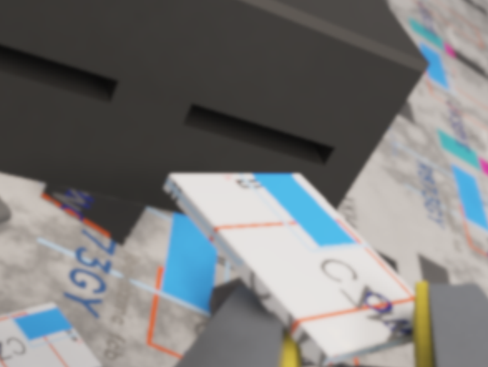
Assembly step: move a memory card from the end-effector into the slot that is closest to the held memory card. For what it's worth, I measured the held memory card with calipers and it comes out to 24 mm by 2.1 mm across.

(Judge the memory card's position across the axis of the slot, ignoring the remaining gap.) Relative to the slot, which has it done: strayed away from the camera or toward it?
toward

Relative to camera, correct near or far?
Far

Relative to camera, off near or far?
Near

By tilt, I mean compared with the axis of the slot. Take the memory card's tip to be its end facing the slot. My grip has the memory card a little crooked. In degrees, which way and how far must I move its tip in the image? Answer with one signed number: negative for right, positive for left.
-17°

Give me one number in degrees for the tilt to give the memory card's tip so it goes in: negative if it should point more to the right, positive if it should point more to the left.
-17°

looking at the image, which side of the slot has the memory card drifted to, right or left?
left

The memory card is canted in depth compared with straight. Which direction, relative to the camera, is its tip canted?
Toward the camera

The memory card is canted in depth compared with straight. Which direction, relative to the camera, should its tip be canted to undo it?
Away from the camera
